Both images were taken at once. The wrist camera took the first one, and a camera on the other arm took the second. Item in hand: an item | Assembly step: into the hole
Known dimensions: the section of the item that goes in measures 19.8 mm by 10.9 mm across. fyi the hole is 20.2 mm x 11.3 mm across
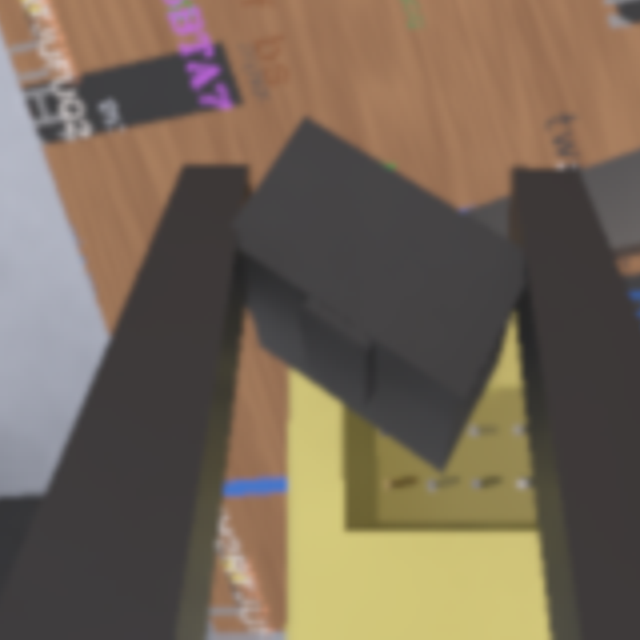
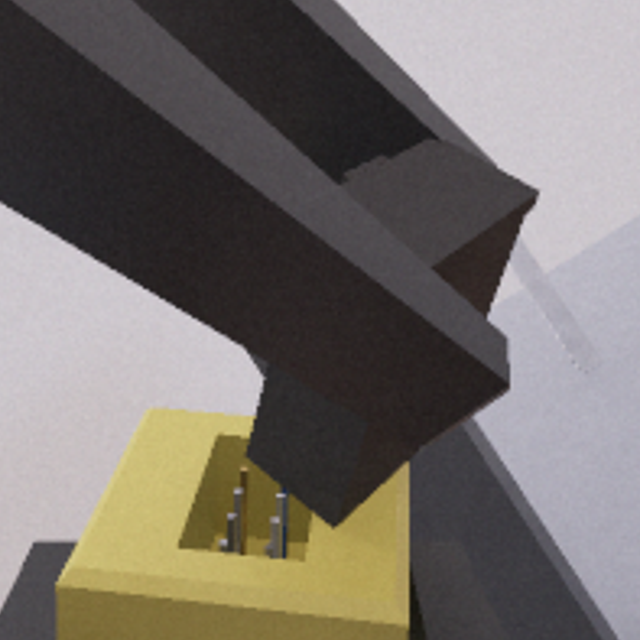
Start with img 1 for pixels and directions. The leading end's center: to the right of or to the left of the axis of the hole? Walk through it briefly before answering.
Leading end at [379, 353], hole at [448, 458]
Gap along the axis ≈ 2.9 mm
Pushed straight in, it lands at [387, 354]
Its miss has a component of 59.1 px to the left
Scale that way ≈ 10.4 px/mm
Offset = 59.1 / 10.4 = 5.7 mm
Answer: left
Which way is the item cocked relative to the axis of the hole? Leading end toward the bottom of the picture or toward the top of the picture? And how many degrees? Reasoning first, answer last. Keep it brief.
Leading end at [379, 353]
20 mm back along its center line: [379, 286]
If it were straight, that would be at [313, 344]
The difference has a component of 57.4 px toward the top of the picture
At about 13.67 px/mm, that's 57.4 / 13.67 = 4.2 mm
Its tail end leans asin(4.2 / 20) = 12° that way, so its leading end points toward the bottom of the picture
Answer: down, 12 degrees
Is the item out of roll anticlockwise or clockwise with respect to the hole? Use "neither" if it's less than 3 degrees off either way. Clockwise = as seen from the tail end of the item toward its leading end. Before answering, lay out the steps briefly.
Across its leading end, its midline runs from [291, 294] to [472, 416]
Matched to the hole, that would run from [273, 352] to [485, 355]
So it's rolled about 31° clockwise
Answer: clockwise
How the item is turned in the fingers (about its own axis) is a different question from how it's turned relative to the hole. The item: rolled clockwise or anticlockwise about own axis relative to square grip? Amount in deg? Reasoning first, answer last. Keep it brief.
Across its leading end, its midline runs from [291, 294] to [472, 416]
Square in the fingers, that would run from [273, 352] to [485, 355]
So it's rolled about 31° clockwise
Answer: clockwise, 31 degrees
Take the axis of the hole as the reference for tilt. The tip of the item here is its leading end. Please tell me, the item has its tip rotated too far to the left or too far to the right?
Too far to the left.
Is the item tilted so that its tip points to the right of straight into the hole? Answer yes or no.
no
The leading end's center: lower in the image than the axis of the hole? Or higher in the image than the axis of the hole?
higher
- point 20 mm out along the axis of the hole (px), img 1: [391, 465]
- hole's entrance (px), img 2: [256, 491]
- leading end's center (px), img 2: [349, 442]
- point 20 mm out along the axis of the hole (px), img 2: [260, 294]
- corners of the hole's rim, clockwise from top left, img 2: [217, 433], [323, 443], [304, 561], [176, 547]
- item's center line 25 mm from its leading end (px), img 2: [413, 241]
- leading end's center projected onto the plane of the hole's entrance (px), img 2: [348, 469]
